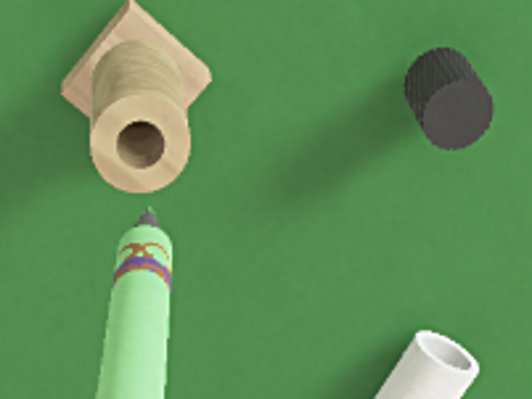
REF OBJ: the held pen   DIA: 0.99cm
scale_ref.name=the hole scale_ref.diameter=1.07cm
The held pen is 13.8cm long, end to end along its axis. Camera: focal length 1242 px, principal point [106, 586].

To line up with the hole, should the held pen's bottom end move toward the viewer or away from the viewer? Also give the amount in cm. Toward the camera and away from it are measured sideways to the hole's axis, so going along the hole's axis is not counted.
away, 0.1 cm
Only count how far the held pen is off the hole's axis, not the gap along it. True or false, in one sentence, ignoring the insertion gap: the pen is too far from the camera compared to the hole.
False, it is not too far from the camera.
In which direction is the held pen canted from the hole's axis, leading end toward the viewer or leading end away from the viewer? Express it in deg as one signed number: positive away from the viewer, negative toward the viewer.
3
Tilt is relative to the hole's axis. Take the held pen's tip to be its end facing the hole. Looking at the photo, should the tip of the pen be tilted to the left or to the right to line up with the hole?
To the left.
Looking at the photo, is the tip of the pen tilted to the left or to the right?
To the right.
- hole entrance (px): [140, 145]
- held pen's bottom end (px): [149, 208]
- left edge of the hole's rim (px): [116, 147]
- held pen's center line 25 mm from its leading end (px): [144, 261]
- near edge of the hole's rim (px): [138, 120]
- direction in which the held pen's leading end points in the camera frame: [0.07, -0.62, 0.78]
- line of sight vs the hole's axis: 22 degrees
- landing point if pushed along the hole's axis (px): [143, 139]
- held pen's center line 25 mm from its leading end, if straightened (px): [154, 268]
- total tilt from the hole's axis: 5 degrees
